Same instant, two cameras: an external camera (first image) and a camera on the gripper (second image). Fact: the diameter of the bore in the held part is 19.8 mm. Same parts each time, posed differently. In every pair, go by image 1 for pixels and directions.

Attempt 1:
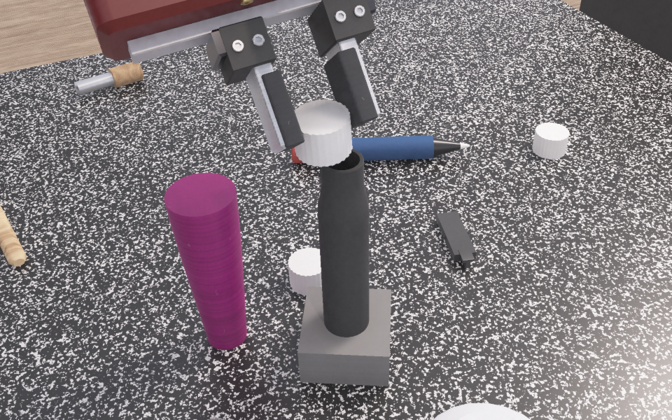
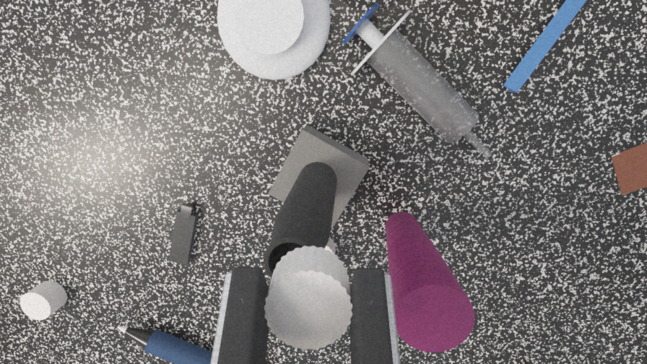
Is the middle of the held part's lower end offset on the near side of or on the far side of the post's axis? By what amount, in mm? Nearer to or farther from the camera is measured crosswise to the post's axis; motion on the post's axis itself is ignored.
1 mm to the near side
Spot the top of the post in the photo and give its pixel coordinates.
[342, 159]
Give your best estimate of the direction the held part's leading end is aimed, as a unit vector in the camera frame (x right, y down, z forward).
[0.07, 0.72, 0.69]
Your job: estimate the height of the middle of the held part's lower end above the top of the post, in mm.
7

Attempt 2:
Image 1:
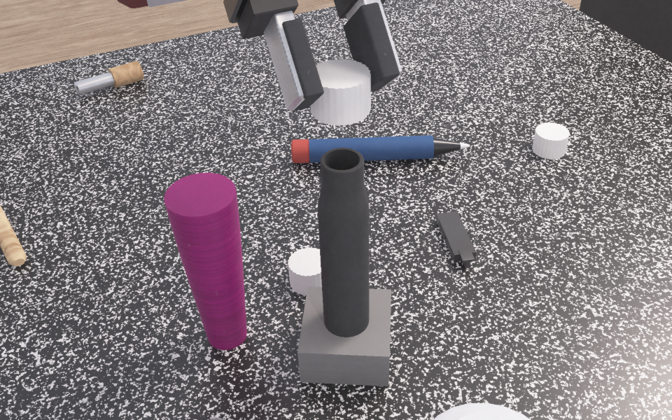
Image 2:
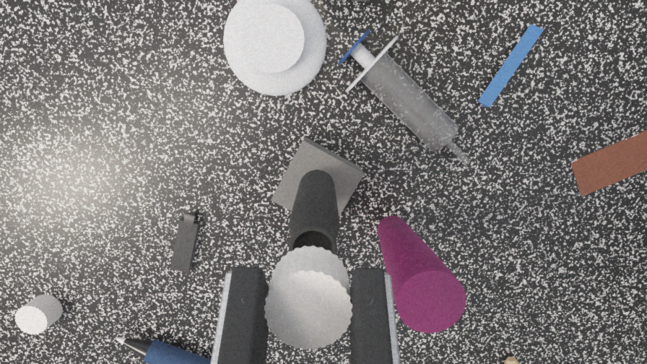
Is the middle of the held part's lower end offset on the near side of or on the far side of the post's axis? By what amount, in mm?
0 mm
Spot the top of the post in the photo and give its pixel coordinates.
[342, 159]
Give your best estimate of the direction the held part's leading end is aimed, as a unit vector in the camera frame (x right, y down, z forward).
[0.02, 0.77, 0.63]
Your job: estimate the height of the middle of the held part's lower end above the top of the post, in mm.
24

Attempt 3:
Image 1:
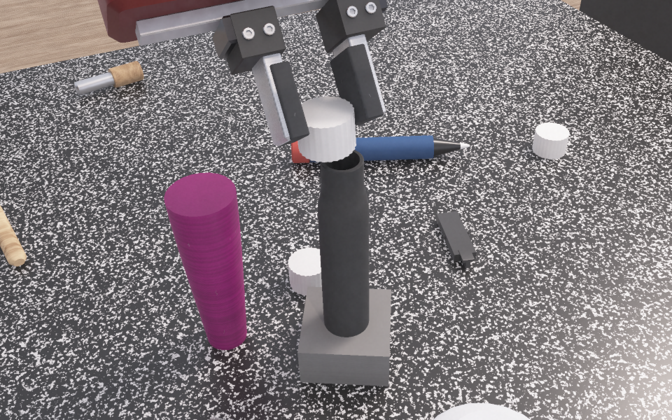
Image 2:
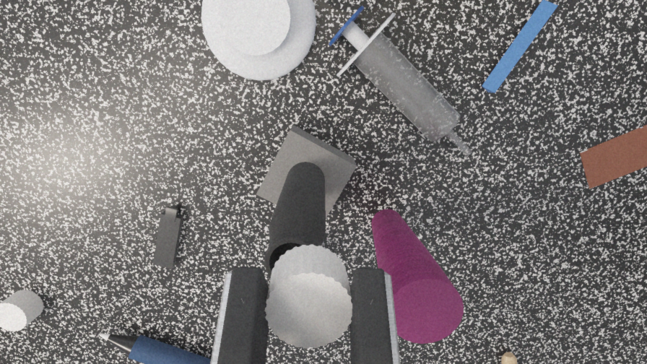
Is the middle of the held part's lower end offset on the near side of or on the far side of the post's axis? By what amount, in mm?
2 mm to the near side
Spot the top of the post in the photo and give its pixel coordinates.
[342, 159]
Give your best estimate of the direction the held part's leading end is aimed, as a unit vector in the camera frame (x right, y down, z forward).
[0.06, 0.76, 0.64]
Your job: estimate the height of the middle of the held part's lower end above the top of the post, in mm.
9
